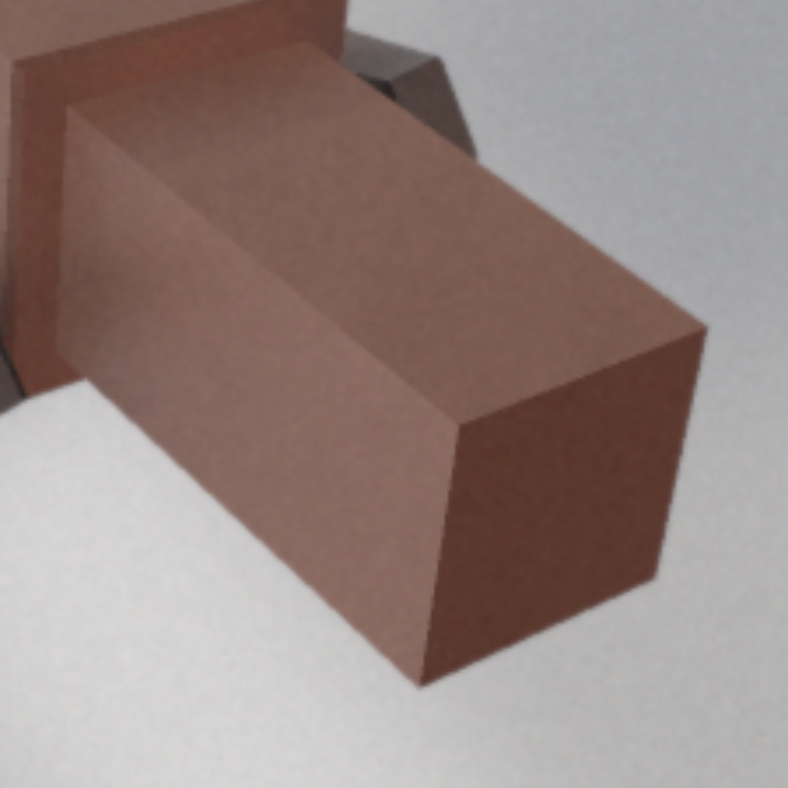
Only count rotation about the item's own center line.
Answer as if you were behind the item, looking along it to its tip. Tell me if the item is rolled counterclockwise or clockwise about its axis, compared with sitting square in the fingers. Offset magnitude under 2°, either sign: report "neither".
Counterclockwise
